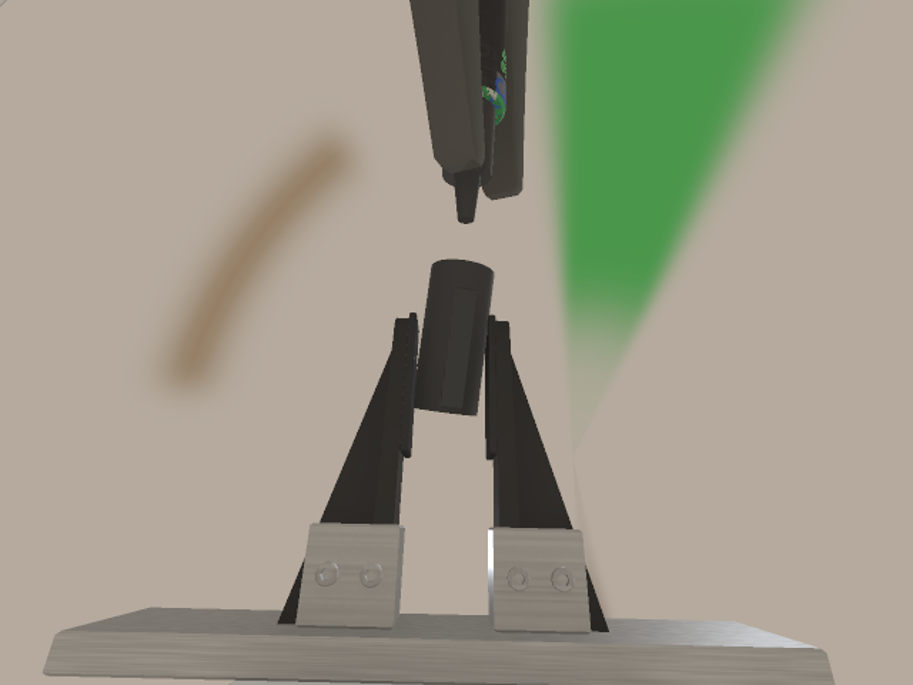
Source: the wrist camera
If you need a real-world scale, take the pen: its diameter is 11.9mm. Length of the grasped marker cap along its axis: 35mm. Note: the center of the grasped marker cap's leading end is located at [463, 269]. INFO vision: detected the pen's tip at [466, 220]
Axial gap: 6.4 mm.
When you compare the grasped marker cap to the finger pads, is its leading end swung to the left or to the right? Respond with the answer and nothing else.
right

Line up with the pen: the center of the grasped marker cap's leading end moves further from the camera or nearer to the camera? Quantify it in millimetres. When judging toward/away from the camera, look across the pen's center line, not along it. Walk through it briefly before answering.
Leading end at [463, 269], pen at [466, 220]
Gap along the axis ≈ 6.4 mm
Pushed straight on, it lands at [463, 244]
Its miss has a component of 24.0 px further from the camera
Scale that way ≈ 1.65 px/mm
Offset = 24.0 / 1.65 = 14.5 mm
=> 14.5 mm nearer

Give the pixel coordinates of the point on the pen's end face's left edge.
[457, 220]

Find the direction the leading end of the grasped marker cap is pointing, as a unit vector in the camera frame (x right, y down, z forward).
[0.13, -0.98, 0.12]

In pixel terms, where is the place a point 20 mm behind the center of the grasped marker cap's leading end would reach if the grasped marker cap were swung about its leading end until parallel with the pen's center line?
[460, 350]

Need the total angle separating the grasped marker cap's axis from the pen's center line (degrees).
6
